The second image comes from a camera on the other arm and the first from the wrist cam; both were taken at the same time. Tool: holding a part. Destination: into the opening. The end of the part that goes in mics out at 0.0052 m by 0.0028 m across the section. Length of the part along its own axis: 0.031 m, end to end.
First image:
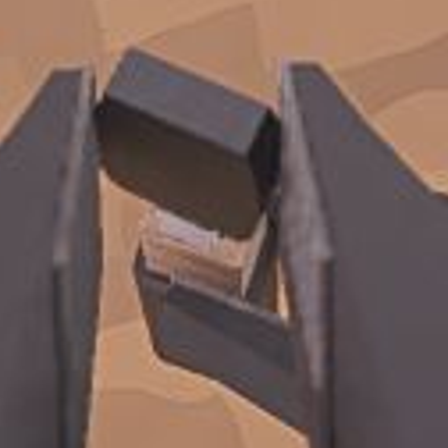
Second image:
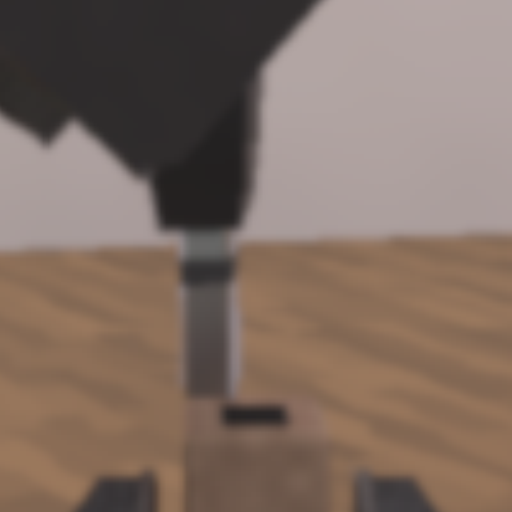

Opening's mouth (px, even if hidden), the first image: [201, 211]
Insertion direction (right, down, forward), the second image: [0.00, 0.99, 0.16]
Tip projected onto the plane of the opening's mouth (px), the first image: [191, 233]
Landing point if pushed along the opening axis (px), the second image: [212, 414]
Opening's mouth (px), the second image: [254, 414]
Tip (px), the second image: [212, 389]
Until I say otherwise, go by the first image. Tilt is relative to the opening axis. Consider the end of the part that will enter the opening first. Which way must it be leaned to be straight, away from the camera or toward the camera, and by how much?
Toward the camera, 2°
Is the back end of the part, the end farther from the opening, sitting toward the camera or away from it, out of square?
Toward the camera
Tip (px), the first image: [190, 227]
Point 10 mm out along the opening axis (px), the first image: [197, 172]
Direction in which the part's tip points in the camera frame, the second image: [0.02, 0.98, 0.21]
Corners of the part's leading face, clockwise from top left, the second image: [191, 377], [241, 377], [235, 401], [182, 401]
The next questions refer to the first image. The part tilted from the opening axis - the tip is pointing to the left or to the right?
Left
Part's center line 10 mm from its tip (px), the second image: [208, 207]
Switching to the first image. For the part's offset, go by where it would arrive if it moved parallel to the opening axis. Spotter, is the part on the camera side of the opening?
Yes
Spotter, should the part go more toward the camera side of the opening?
No
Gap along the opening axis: 1.4 mm
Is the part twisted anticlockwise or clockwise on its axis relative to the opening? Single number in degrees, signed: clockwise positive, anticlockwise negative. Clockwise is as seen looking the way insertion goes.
5
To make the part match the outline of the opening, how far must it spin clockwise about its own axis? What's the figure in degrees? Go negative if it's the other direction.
-5
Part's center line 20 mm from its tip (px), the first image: [188, 151]
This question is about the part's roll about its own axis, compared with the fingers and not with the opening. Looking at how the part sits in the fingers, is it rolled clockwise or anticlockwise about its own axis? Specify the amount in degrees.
Clockwise, 27 degrees
